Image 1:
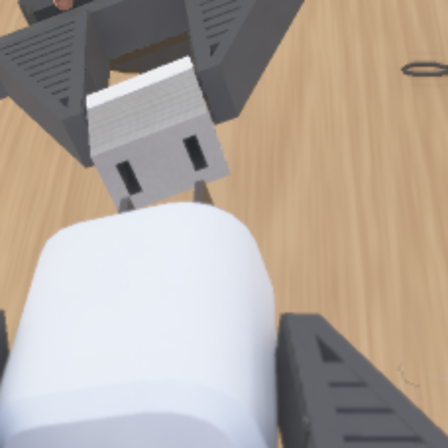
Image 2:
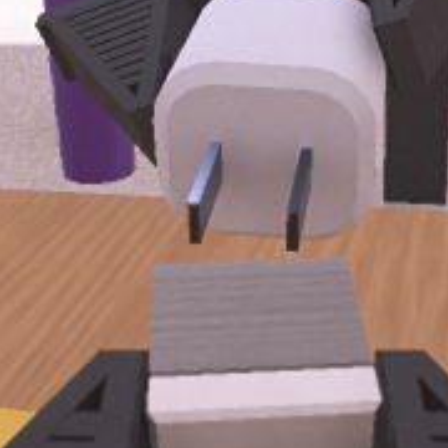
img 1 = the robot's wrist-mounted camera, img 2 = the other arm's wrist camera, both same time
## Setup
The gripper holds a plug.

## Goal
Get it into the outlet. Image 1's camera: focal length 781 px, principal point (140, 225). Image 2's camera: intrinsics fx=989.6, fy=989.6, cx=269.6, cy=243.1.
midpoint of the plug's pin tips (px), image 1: (168, 202)
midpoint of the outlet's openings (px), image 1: (162, 165)
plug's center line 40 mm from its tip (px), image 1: (141, 404)
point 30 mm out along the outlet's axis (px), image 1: (184, 272)
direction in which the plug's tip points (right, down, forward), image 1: [0.11, -0.65, 0.75]
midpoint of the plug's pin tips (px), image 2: (242, 228)
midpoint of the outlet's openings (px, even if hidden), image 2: (250, 309)
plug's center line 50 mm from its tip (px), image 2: (290, 66)
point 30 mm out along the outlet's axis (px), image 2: (236, 176)
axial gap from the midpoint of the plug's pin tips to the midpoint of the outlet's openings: 14.1 mm
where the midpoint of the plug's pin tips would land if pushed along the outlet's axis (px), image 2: (249, 296)
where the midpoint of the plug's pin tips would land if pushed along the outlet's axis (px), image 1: (159, 157)

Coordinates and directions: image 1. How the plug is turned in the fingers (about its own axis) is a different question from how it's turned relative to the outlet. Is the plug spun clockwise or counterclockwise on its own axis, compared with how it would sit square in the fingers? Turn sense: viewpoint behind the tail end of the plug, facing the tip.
counterclockwise

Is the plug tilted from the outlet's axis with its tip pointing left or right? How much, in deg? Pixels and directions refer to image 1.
right, 12°

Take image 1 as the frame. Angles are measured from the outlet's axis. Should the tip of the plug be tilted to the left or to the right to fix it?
The tip should be tilted to the left.

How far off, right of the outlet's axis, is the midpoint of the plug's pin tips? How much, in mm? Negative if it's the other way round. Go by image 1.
-0.2

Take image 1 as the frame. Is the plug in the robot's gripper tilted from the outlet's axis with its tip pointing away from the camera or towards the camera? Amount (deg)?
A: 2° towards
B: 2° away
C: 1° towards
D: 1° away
A

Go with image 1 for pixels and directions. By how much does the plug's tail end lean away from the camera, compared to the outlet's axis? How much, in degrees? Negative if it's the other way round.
2

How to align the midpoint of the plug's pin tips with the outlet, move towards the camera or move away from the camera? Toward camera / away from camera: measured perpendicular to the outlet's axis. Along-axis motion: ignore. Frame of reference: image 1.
away

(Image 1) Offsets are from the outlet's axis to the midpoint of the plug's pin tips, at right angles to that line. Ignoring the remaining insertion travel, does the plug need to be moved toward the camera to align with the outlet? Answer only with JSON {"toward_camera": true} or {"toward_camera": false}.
{"toward_camera": false}

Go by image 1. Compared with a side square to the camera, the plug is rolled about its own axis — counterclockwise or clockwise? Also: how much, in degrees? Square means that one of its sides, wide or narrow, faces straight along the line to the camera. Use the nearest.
counterclockwise, 25°

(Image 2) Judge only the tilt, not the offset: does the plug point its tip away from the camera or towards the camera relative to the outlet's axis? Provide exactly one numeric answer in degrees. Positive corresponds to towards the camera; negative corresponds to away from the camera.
1
